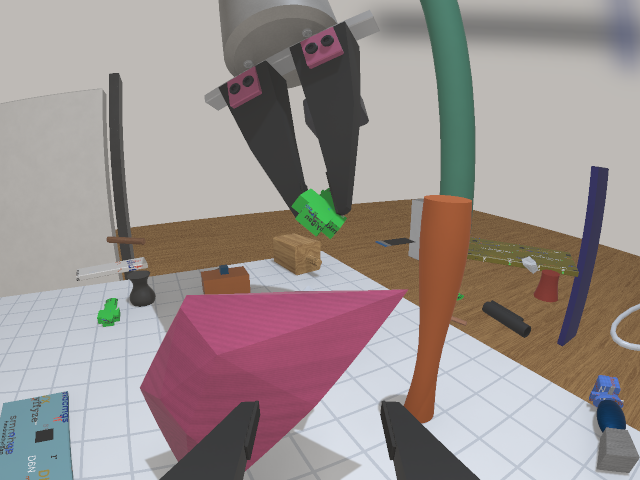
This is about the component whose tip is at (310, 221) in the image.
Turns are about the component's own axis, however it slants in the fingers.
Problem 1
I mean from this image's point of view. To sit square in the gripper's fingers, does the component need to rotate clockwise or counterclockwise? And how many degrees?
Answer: 29 degrees clockwise
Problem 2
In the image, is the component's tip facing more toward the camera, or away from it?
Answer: Toward
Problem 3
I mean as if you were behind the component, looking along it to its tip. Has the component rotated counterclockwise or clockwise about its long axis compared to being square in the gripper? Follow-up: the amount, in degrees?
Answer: 29 degrees clockwise
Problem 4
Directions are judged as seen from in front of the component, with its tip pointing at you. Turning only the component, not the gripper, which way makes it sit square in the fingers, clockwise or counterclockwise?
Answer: Clockwise
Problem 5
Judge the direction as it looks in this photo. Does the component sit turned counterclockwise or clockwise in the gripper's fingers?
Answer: Counterclockwise
